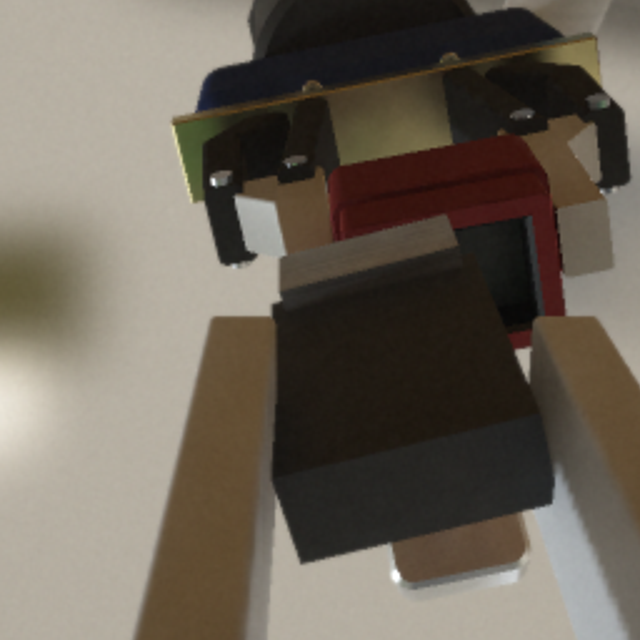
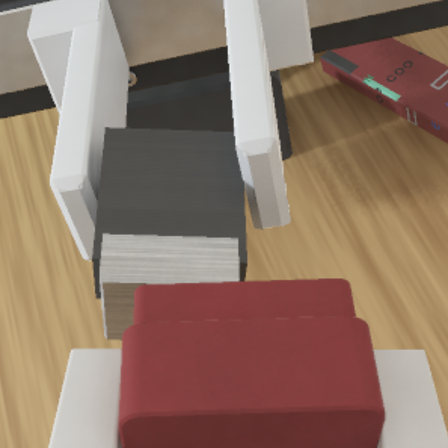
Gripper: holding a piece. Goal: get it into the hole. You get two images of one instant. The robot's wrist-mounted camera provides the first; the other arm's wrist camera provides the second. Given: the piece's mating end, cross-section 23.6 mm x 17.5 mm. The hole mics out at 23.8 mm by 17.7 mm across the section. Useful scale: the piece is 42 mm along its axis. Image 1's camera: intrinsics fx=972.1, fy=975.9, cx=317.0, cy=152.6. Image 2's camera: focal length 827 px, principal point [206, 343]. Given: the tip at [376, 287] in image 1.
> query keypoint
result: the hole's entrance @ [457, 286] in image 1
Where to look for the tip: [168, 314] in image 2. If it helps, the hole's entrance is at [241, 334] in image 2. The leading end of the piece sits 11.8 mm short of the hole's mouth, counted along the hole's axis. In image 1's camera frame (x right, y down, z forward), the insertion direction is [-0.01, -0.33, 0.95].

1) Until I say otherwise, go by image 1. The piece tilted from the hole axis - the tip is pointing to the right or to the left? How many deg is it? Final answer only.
1° left
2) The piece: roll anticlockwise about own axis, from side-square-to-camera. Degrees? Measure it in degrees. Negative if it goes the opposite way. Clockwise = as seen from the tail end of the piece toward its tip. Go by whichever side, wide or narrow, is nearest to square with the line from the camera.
3
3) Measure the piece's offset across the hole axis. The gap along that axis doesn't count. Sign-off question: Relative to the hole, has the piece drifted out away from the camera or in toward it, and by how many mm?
In toward the camera, 9.1 mm
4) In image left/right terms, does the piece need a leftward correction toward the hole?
No
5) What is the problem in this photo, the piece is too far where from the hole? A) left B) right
A
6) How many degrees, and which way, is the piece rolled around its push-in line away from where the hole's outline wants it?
4° counterclockwise.
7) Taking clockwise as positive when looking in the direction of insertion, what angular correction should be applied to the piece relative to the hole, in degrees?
4°
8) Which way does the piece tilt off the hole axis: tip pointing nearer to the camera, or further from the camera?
nearer
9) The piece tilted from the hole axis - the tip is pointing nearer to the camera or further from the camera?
nearer
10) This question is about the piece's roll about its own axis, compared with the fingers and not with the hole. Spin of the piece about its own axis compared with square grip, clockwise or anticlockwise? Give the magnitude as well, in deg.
15° anticlockwise
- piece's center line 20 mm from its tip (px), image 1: [392, 367]
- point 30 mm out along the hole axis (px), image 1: [492, 396]
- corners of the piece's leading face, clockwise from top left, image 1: [283, 255], [441, 215], [465, 317], [314, 355]
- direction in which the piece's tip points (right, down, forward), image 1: [-0.04, -0.36, 0.93]
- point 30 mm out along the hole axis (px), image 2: [232, 204]
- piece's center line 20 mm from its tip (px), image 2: [171, 230]
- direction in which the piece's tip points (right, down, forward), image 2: [0.00, 0.82, -0.58]
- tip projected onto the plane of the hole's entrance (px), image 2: [168, 368]
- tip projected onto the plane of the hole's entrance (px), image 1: [371, 251]
